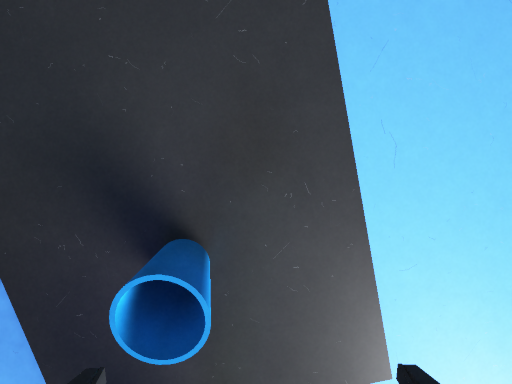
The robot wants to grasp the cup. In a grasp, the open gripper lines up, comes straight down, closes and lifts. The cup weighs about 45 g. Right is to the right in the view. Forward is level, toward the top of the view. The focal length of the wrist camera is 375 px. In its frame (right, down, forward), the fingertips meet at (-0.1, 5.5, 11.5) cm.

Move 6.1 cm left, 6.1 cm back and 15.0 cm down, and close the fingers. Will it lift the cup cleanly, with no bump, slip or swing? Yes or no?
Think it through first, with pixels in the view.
Open fingertips: (106, 300) and (228, 299)
Their height above the table: 3.9 cm
Way in: clear.
The fingers overlap it by 4.4 cm from their tips.
Width at the pads: 5.7 cm
Once gripped, the pads press on it about 10° from head-on.
Weight: about 45 g
Center of mass: (174, 287), 1.1 cm horizontally from the middle of where it's gripped
The pads can hold that.
Answer: Yes
